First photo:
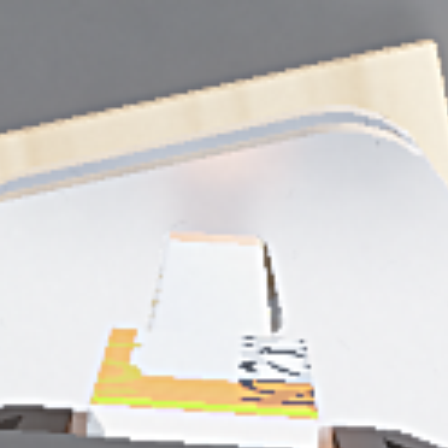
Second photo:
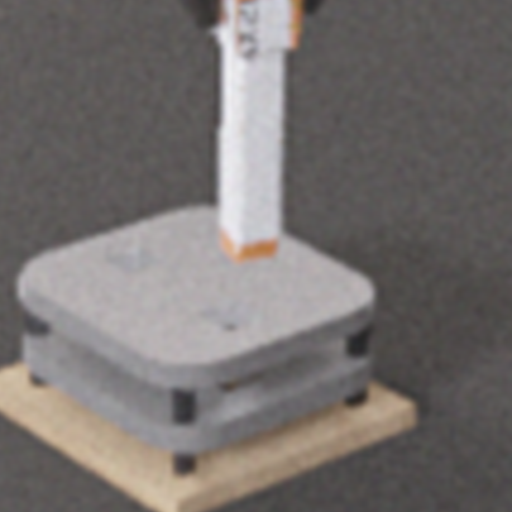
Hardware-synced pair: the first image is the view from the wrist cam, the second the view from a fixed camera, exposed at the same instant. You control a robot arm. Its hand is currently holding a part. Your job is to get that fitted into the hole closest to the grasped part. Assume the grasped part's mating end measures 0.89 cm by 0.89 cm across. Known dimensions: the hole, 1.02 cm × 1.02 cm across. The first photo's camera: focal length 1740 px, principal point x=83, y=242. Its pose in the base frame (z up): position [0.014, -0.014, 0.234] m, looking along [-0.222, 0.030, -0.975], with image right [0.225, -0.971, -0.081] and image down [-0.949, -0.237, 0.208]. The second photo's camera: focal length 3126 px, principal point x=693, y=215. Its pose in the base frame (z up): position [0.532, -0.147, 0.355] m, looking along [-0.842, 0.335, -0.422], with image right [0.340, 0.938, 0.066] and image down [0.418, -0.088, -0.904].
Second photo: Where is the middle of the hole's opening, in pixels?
x=231, y=314
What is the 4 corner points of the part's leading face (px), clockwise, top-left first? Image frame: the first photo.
x=164, y=231, x=262, y=237, x=256, y=333, x=158, y=327
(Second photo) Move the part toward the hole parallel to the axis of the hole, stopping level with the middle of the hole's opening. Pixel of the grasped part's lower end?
x=249, y=323
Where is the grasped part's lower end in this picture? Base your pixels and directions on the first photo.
x=210, y=282
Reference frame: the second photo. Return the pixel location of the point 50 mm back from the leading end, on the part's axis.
x=255, y=19
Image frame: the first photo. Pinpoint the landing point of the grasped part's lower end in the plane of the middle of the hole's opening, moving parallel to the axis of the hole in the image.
x=212, y=244
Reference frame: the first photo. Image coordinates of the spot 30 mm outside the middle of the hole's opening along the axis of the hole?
x=225, y=378
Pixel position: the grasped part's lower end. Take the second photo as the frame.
x=249, y=249
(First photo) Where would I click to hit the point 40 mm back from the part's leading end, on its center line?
x=203, y=402
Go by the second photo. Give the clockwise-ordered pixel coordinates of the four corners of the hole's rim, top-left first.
x=196, y=313, x=235, y=299, x=267, y=316, x=227, y=331
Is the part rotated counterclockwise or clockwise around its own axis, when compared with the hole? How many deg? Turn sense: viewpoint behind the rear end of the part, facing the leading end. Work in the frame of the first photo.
Clockwise, 15.7 degrees
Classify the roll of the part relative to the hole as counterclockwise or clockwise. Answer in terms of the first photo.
Clockwise
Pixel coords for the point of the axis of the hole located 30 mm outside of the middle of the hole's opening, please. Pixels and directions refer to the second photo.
x=232, y=180
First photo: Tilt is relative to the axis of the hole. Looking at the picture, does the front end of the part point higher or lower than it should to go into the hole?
lower
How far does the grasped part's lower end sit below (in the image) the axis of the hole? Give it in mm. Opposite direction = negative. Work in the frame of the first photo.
-5
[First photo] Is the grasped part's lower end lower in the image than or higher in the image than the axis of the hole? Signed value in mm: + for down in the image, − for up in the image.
-5
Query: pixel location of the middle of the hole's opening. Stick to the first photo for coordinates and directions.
x=226, y=293
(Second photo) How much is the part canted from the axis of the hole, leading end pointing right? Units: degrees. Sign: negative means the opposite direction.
-0.8
